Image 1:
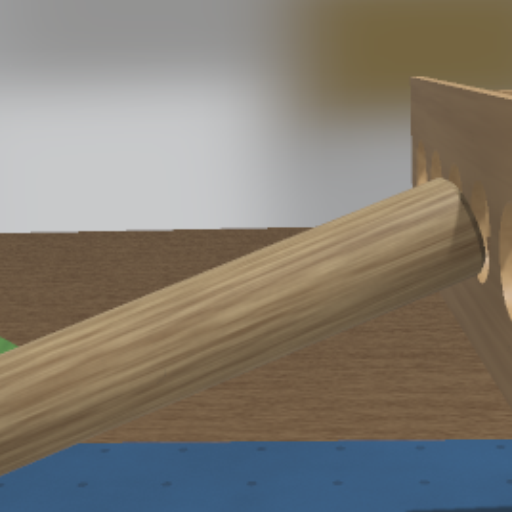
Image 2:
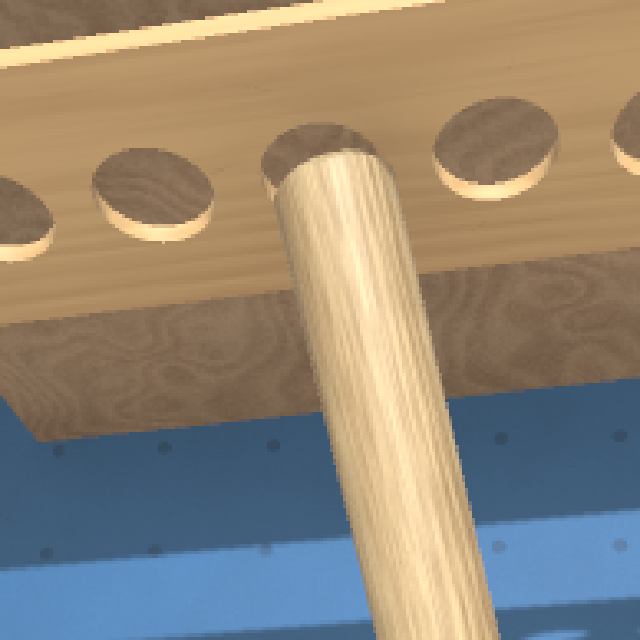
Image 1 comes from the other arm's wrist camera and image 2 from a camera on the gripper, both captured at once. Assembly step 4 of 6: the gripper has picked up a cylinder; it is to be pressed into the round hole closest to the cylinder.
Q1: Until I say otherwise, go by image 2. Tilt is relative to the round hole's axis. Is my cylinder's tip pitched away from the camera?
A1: No.

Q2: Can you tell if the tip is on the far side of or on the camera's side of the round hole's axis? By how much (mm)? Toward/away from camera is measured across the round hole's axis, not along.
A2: camera's side, 2 mm

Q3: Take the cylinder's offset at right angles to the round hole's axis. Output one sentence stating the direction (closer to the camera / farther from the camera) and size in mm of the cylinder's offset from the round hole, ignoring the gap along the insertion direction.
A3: The cylinder is 2 mm closer to the camera.

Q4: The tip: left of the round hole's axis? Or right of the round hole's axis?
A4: right

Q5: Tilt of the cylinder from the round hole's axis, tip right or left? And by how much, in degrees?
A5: left, 12 degrees

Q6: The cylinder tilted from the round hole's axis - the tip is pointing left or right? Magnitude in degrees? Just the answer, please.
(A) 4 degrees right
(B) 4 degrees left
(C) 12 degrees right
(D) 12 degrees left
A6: D
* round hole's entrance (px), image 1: [479, 230]
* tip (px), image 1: [464, 222]
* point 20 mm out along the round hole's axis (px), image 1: [338, 235]
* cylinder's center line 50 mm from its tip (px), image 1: [124, 363]
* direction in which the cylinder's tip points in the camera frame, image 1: [0.92, -0.36, 0.15]
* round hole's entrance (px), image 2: [321, 174]
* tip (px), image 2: [331, 180]
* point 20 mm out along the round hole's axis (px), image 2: [326, 321]
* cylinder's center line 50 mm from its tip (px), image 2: [428, 599]
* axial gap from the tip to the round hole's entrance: 2 mm
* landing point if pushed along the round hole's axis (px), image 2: [331, 163]
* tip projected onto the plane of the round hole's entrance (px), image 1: [481, 222]
